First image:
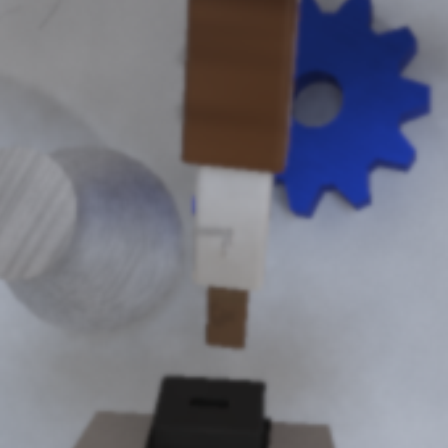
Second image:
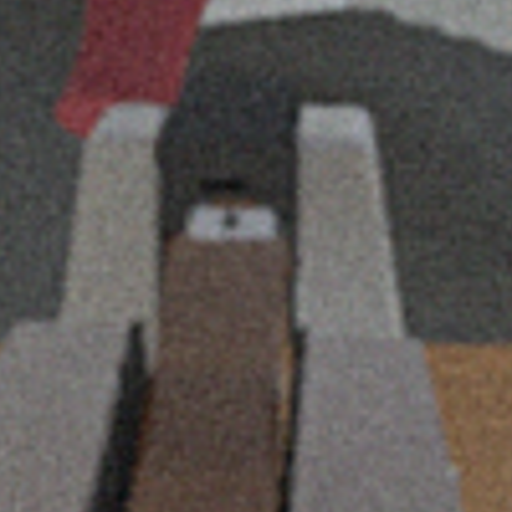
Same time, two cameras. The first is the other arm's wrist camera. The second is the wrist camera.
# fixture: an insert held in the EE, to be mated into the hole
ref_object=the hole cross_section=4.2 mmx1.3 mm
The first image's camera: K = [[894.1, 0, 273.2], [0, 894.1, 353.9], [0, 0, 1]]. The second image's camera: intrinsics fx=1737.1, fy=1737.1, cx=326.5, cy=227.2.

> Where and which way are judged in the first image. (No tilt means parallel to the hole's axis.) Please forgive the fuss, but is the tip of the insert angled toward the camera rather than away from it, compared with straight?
Yes

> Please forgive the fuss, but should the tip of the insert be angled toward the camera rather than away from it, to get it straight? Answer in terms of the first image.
No

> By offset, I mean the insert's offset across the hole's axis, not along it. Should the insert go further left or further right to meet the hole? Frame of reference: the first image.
left

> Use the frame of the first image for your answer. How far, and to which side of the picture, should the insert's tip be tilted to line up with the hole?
3° to the right

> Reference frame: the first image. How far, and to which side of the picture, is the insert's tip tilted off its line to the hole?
3° to the left
